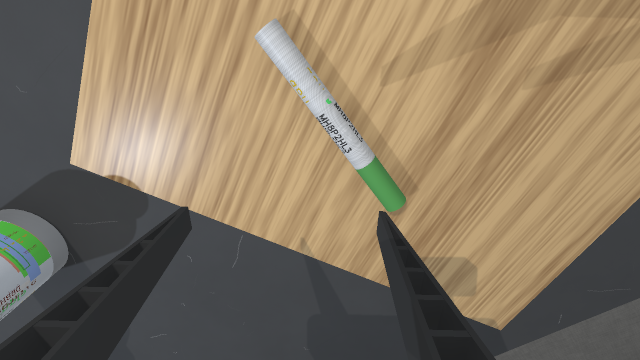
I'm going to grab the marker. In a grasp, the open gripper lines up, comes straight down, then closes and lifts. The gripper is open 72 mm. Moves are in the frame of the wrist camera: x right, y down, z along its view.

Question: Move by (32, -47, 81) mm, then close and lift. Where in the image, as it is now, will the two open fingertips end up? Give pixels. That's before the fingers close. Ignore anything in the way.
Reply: (293, 129) and (403, 131)

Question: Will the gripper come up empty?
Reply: No.
